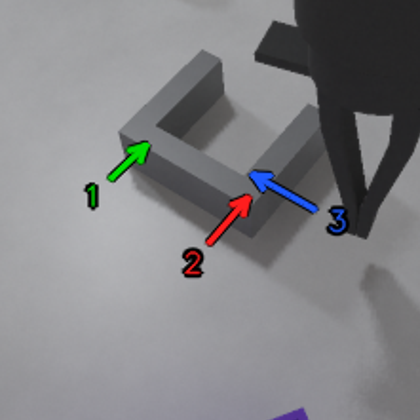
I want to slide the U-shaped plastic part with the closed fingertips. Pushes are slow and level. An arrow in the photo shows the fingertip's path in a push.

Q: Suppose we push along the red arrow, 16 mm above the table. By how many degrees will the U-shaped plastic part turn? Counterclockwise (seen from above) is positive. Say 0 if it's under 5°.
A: 15
